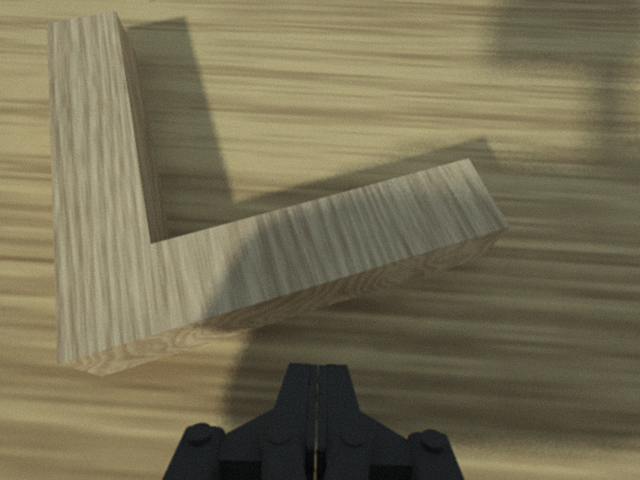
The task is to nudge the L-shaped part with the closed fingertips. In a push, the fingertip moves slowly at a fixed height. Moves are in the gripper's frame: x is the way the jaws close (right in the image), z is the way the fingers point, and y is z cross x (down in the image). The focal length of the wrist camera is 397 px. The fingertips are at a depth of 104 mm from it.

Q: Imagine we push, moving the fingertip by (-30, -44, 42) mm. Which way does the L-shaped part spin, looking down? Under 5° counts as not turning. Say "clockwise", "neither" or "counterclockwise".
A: counterclockwise

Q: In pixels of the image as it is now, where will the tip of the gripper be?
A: (233, 188)

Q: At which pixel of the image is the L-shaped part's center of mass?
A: (199, 201)
